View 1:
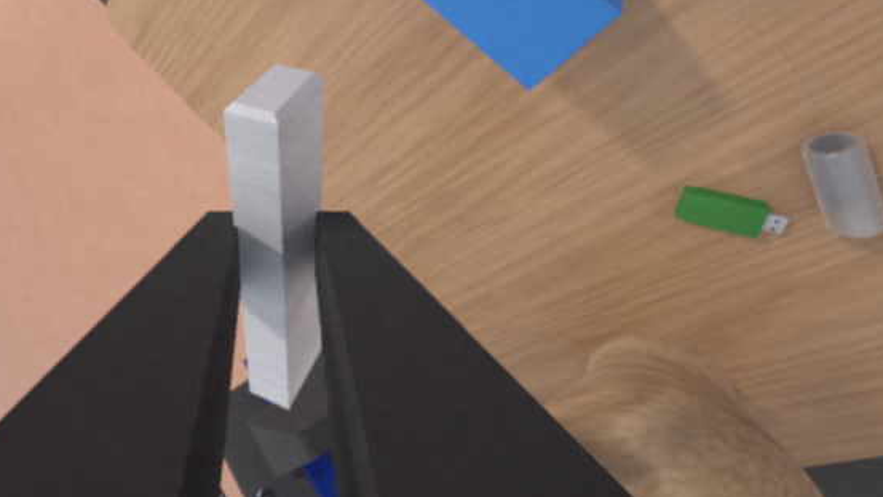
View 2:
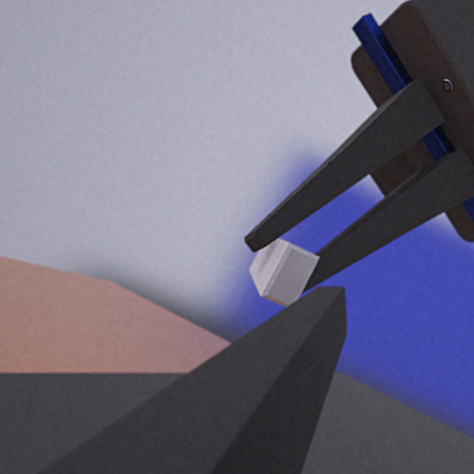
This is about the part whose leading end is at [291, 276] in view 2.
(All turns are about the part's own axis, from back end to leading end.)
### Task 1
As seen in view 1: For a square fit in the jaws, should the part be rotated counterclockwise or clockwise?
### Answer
Counterclockwise

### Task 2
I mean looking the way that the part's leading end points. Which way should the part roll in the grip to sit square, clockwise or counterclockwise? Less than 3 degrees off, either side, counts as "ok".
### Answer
Counterclockwise

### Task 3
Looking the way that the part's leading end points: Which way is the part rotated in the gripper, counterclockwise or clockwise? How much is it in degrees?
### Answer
27.8 degrees clockwise
